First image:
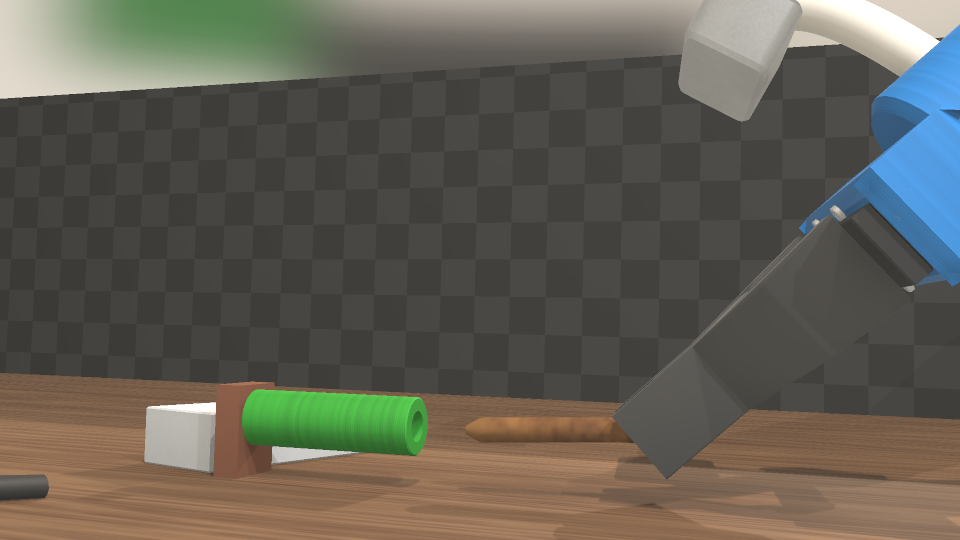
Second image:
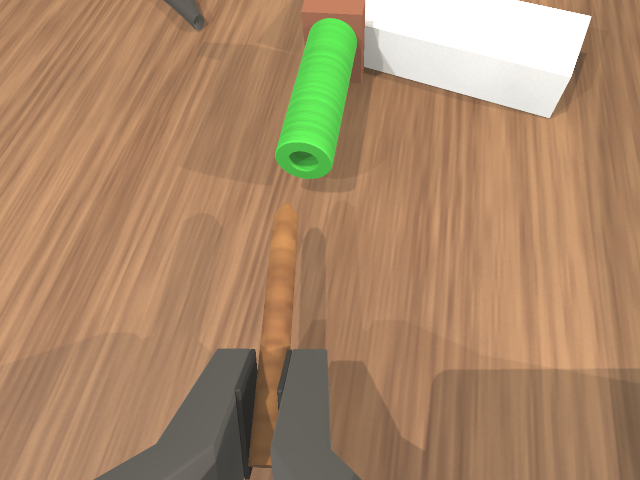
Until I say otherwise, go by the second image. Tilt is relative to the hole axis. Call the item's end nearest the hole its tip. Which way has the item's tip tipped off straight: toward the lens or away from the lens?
Away from the lens, by 4°.
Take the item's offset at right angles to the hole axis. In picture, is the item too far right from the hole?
No
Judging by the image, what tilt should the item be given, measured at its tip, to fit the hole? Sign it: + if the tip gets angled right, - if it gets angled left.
7°
